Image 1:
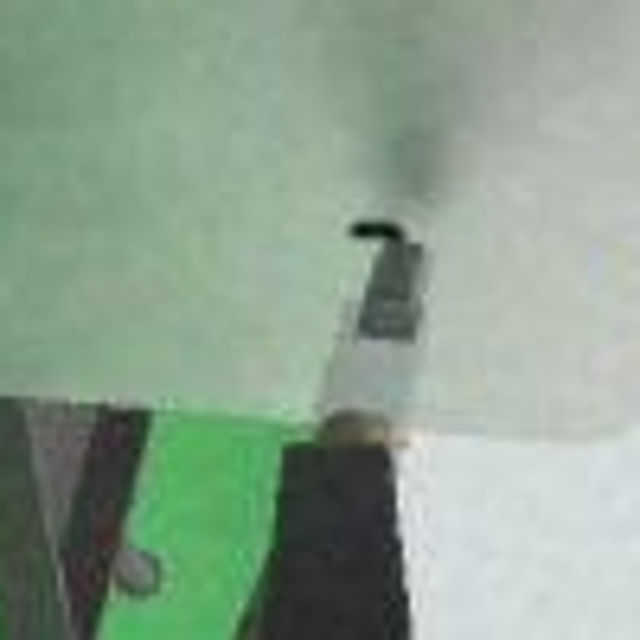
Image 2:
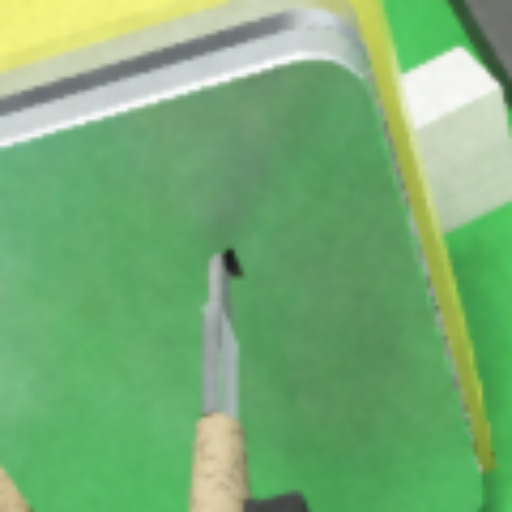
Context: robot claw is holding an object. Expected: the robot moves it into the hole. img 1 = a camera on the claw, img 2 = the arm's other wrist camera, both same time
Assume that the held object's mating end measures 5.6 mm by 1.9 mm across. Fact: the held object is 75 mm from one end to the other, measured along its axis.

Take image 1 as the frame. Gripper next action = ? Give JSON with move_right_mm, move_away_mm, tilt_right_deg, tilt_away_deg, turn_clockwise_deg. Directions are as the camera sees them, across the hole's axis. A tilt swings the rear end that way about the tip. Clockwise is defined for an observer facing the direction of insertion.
{"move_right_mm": -3.0, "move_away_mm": 1.3, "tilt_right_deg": 2, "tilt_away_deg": 2, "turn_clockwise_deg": -1}
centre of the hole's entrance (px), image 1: (376, 230)
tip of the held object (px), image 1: (405, 249)
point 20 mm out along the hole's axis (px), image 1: (350, 357)
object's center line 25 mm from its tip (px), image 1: (366, 408)
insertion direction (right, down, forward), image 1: [0.11, -0.65, 0.76]
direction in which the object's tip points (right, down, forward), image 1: [0.14, -0.62, 0.77]
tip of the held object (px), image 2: (219, 268)
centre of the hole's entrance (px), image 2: (231, 264)
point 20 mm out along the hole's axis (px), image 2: (236, 366)
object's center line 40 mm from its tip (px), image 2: (221, 503)
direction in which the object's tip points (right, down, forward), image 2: [-0.02, -0.78, 0.62]
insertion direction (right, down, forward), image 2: [-0.04, -0.76, 0.65]
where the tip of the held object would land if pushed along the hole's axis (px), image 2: (218, 249)
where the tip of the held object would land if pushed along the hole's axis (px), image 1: (409, 225)
